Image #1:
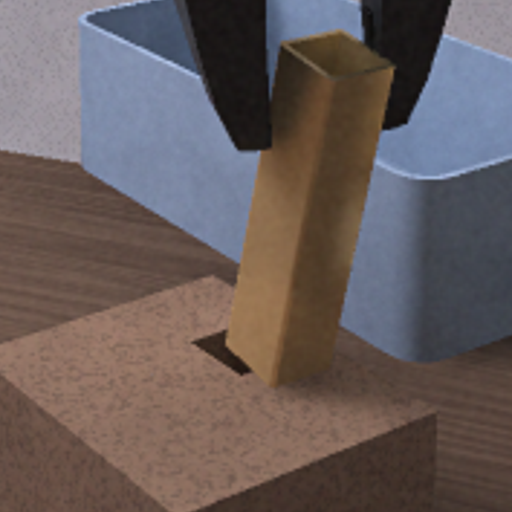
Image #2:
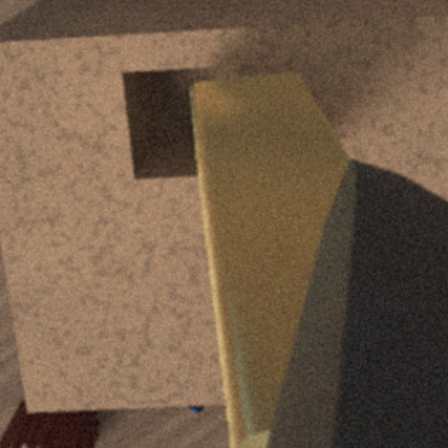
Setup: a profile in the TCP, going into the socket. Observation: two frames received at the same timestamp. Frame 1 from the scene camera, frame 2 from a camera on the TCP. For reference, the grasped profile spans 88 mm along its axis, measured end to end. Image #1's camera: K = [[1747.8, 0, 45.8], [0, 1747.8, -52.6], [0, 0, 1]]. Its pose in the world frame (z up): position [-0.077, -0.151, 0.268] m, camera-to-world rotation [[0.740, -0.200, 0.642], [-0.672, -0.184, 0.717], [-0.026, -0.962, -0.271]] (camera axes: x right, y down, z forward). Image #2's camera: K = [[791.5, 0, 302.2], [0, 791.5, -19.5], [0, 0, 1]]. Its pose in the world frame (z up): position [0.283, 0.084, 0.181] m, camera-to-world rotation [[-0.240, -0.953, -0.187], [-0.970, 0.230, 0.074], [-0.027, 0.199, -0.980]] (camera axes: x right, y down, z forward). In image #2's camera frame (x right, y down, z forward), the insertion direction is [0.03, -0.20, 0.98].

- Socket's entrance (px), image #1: (248, 346)
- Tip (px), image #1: (277, 354)
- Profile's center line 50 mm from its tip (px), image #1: (310, 189)
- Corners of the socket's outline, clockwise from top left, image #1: (190, 341), (254, 319), (306, 351), (241, 375)
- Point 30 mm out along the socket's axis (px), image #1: (248, 241)
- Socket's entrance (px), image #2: (184, 123)
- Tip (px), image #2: (249, 129)
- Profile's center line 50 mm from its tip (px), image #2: (295, 270)
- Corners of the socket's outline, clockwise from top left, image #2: (121, 72), (236, 65), (246, 173), (134, 179)
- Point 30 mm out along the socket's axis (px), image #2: (150, 198)
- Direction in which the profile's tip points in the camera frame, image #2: [-0.18, -0.16, 0.97]
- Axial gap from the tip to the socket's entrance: 0.35 cm
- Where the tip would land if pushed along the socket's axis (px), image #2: (251, 121)
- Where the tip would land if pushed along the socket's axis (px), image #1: (277, 367)
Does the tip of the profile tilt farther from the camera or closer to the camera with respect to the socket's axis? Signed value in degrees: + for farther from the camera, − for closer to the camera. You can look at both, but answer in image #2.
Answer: 5.9
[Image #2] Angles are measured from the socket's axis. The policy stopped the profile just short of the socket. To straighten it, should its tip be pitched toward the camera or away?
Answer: Its tip should be pitched toward the camera.
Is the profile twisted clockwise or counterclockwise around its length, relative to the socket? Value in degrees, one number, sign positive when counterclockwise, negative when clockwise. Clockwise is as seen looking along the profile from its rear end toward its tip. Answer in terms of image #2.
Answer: -0.2
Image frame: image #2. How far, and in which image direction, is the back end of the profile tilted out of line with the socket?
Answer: 10.4° to the right
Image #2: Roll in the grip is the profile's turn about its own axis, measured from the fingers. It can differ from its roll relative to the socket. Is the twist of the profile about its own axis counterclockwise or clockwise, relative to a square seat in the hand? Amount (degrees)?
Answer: Counterclockwise, 22.0 deg
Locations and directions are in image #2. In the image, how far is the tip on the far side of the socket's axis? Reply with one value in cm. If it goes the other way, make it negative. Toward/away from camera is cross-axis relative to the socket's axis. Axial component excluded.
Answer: -0.46
